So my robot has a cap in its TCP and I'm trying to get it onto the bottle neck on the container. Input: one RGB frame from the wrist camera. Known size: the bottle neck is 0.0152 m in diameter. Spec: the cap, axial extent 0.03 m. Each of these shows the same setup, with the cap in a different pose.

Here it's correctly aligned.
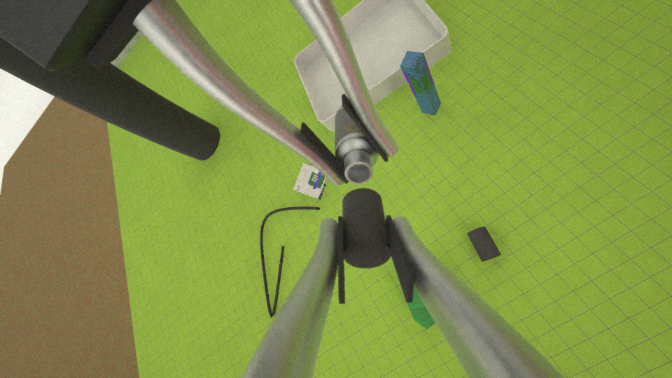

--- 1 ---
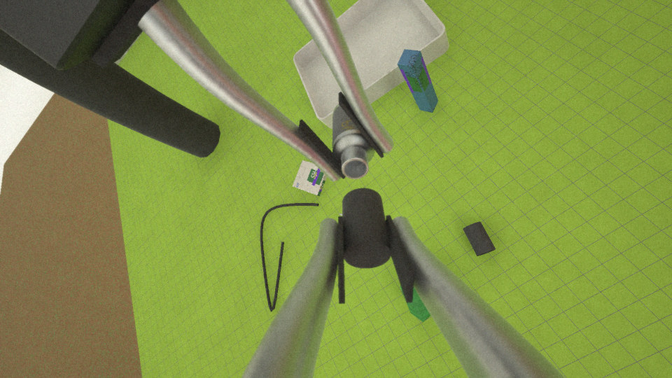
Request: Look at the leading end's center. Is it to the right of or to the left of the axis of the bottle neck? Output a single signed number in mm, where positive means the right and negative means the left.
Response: +1.8
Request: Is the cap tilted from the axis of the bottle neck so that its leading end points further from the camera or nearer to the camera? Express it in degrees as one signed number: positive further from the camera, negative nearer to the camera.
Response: 0
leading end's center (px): (361, 202)
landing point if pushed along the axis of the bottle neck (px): (358, 166)
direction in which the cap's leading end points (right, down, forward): [-0.01, -0.68, 0.73]

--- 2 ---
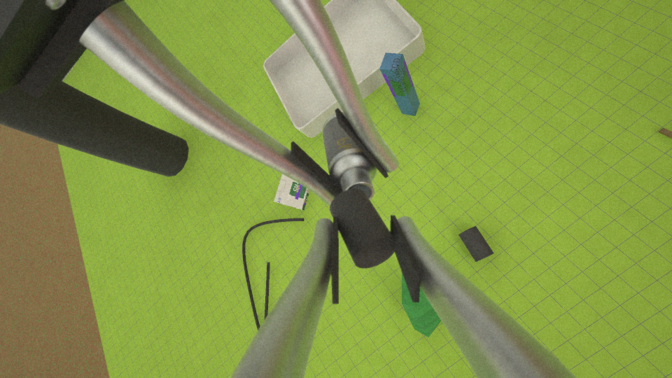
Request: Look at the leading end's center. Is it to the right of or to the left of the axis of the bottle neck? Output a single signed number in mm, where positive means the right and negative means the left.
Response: -6.2
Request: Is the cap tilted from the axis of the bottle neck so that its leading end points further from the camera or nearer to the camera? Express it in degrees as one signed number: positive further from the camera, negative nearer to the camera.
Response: -3
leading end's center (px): (348, 203)
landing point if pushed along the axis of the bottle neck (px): (346, 197)
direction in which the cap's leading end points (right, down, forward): [-0.34, -0.64, 0.69]

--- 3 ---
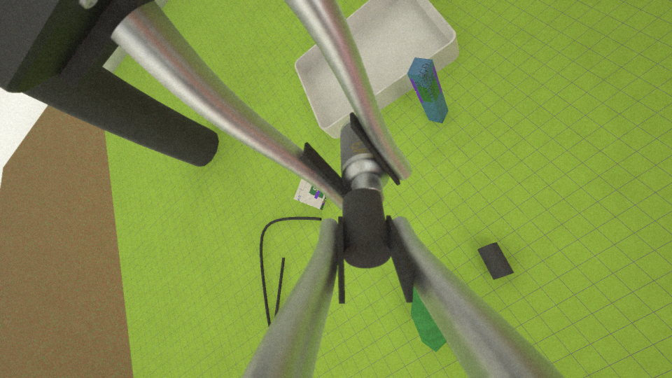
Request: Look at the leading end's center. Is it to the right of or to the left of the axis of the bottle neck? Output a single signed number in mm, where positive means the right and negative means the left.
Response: -3.3
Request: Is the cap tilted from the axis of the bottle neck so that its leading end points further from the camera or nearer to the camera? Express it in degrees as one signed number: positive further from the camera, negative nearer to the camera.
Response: 0
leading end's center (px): (361, 202)
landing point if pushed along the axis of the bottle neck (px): (361, 200)
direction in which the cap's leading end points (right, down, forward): [0.00, -0.67, 0.74]
